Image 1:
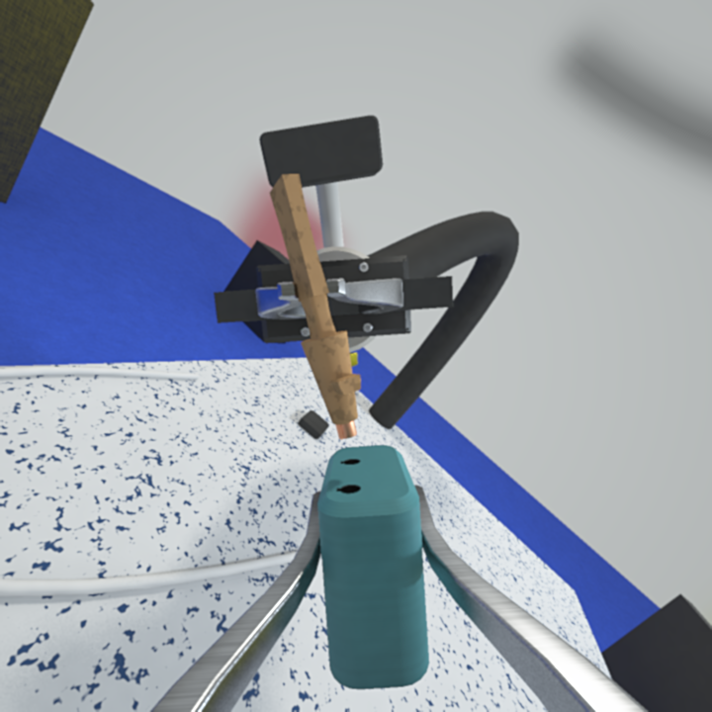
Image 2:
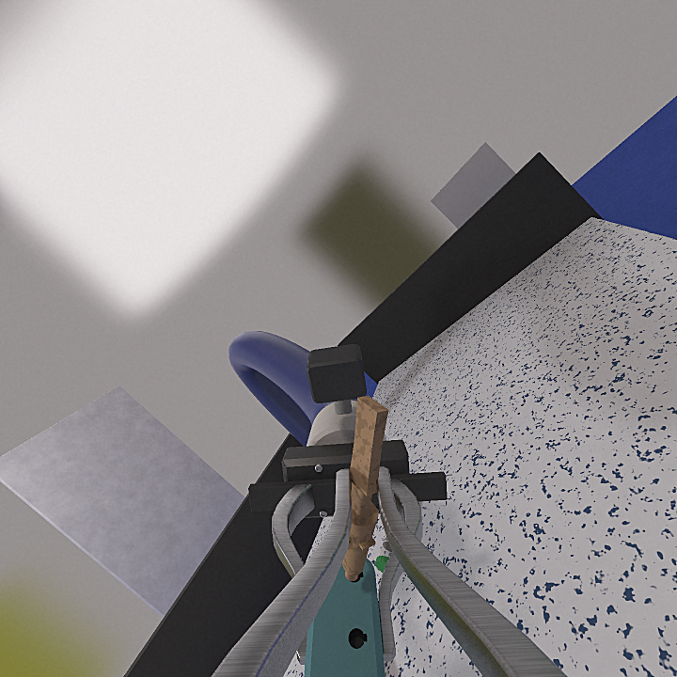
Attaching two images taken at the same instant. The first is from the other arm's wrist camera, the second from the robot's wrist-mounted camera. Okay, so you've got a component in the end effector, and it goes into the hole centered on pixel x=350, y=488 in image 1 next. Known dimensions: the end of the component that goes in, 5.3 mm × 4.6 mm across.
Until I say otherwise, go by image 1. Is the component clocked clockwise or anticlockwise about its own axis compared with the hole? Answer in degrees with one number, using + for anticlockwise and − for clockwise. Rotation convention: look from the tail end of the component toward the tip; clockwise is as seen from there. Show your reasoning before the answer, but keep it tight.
Across its tip, its midline runs from (341, 439) to (357, 431)
Matched to the hole, that would run from (340, 437) to (358, 433)
So it's rolled about 31° anticlockwise
=> 31
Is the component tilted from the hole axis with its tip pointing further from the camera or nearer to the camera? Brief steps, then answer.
If it were straight, the component would be seen about 75° from end-on
It's seen about 69° from end-on
Its tail end leans 75 - 69 = 6° nearer to the camera, so its tip points further from the camera
=> Further
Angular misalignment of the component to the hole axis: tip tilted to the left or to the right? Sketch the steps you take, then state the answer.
Tip at (349, 435)
50 mm back along its center line: (302, 255)
If it were straight, that would be at (336, 254)
The difference has a component of 33.6 px to the left
At about 3.78 px/mm, that's 33.6 / 3.78 = 8.9 mm
Its tail end leans asin(8.9 / 50) = 10° that way, so its tip points to the right
=> Right
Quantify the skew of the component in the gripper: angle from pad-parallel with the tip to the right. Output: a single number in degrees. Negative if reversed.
10
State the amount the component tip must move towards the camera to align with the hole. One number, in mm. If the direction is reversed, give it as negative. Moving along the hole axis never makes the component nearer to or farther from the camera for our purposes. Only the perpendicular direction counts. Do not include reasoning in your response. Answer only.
7.5
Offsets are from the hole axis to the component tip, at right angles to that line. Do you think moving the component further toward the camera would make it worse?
No
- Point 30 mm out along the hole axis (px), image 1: (342, 372)
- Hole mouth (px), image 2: (354, 574)
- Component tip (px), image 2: (351, 575)
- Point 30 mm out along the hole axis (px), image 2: (348, 520)
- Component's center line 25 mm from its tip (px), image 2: (358, 518)
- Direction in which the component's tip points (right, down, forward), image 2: [-0.08, 0.96, 0.26]
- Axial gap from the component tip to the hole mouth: 11.9 mm
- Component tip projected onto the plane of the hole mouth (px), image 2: (353, 596)
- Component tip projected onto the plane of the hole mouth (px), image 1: (352, 477)
